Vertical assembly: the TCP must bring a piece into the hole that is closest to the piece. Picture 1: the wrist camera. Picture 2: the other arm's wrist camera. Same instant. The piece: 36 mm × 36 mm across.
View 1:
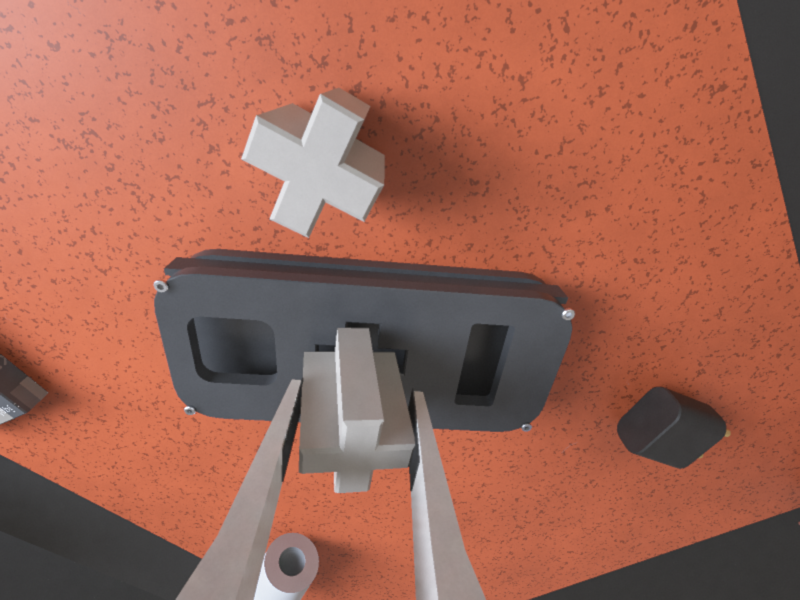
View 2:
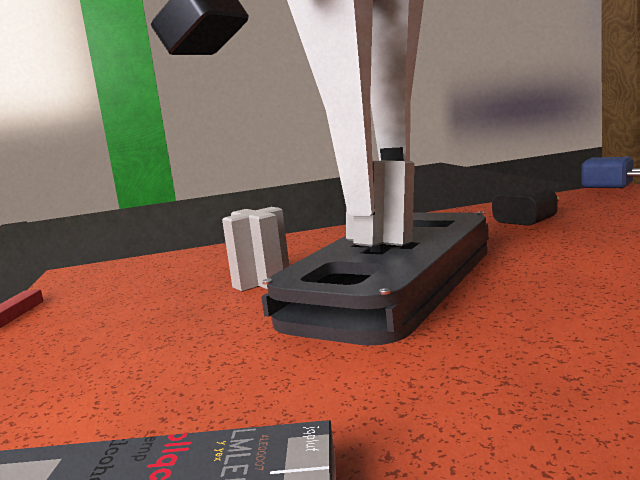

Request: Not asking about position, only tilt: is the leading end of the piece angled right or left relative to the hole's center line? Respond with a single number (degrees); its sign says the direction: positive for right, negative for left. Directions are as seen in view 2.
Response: -6.3

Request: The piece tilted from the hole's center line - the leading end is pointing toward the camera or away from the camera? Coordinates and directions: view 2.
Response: Toward

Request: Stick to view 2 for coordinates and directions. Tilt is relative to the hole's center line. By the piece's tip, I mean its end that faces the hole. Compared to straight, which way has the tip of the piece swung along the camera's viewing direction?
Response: Toward the camera

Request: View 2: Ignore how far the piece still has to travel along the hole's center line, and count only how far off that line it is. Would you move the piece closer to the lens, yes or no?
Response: No

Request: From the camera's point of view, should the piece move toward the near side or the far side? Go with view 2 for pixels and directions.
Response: Toward the far side.

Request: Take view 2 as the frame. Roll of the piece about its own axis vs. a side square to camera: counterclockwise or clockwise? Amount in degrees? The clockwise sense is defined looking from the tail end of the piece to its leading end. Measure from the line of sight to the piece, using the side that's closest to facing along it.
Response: Clockwise, 27.9°

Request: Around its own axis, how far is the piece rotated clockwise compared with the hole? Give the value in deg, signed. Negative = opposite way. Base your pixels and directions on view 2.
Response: 3.0

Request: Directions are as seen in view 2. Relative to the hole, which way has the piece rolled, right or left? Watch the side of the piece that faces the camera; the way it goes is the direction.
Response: Left
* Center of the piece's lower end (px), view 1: [348, 361]
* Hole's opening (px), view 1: [361, 360]
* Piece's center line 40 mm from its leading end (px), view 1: [356, 445]
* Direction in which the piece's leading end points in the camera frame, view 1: [-0.16, -0.55, 0.82]
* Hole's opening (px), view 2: [384, 244]
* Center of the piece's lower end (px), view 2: [378, 242]
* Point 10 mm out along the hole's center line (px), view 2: [383, 227]
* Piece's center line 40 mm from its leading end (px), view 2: [380, 171]
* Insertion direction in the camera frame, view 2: [0.11, 0.97, 0.21]
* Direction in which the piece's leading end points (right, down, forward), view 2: [-0.01, 0.99, 0.12]
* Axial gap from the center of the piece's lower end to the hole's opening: 2.8 mm
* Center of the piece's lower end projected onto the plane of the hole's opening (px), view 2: [378, 246]
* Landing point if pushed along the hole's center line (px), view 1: [349, 356]
